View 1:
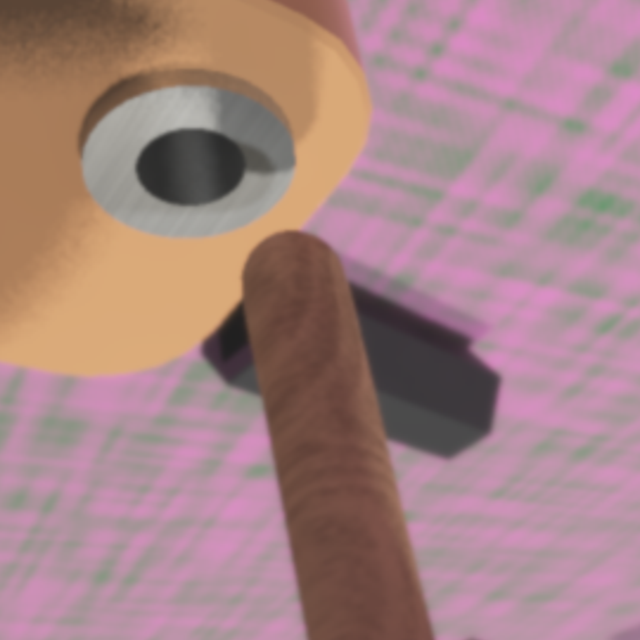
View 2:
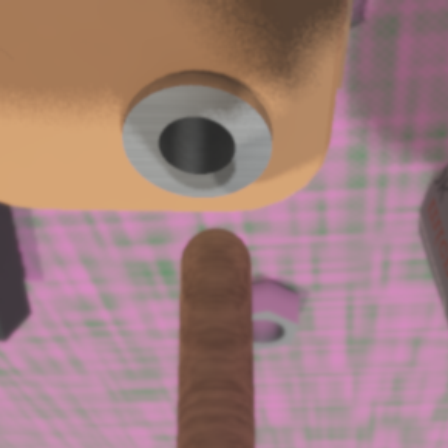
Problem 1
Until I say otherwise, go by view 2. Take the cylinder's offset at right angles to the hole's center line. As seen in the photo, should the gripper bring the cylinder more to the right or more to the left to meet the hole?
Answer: It should bring it more to the left.

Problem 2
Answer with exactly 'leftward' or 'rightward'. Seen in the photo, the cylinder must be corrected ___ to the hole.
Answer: leftward

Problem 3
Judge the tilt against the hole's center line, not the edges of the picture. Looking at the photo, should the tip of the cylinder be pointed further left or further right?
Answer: It should be pointed further right.

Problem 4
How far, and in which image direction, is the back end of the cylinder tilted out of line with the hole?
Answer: 3.3° to the right

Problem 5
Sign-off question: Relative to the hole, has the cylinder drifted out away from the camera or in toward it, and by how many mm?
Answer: Out away from the camera, 6 mm

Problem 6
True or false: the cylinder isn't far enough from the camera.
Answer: False

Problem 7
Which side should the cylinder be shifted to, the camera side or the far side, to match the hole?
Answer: The camera side, 6 mm.
